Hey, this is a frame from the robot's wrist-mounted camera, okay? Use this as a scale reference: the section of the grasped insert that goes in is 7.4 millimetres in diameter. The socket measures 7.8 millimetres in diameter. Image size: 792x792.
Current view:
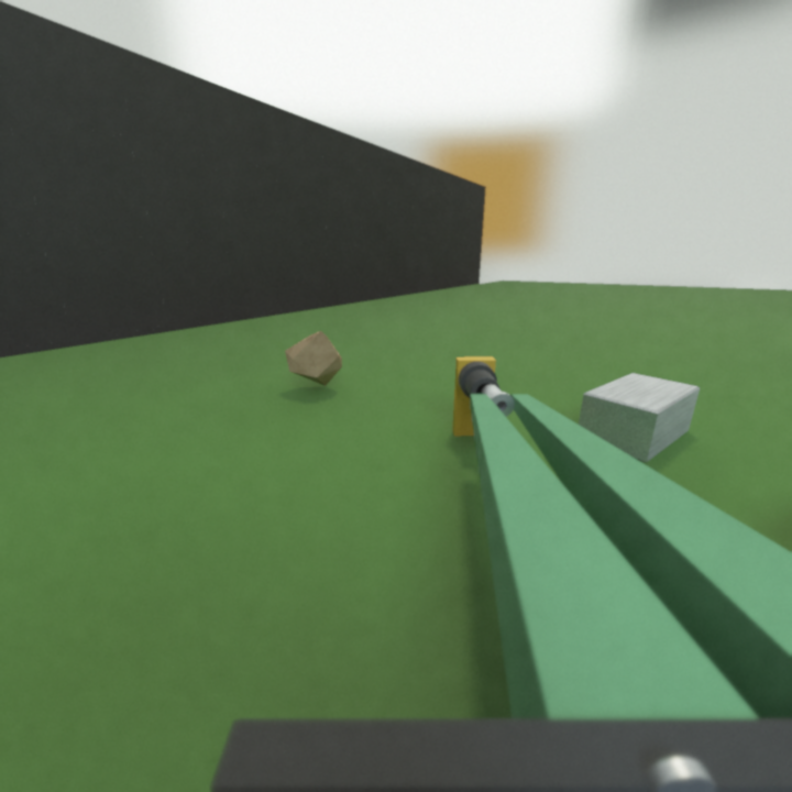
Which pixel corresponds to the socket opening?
[485, 391]
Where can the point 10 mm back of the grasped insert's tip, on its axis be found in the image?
[497, 400]
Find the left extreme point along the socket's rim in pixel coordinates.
[476, 391]
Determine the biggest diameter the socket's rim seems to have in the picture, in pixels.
19
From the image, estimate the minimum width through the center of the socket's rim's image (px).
17
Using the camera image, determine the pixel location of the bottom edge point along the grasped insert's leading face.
[489, 401]
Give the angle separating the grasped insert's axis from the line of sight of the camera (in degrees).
24
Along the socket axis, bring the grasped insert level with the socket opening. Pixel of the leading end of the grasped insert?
[489, 391]
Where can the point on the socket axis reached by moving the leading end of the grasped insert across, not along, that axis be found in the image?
[486, 392]
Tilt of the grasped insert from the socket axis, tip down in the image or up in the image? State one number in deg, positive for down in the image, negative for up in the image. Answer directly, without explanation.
1
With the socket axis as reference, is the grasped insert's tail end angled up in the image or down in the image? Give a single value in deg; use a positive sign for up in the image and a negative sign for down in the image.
1
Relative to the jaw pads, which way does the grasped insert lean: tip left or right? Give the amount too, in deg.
3 degrees left
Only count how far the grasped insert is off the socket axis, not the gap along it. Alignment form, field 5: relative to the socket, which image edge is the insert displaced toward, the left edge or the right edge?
Right edge
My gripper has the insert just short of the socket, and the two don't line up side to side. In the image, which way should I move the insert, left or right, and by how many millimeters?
Left, 1.8 mm
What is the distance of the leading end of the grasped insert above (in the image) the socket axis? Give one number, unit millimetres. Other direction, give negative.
0.0
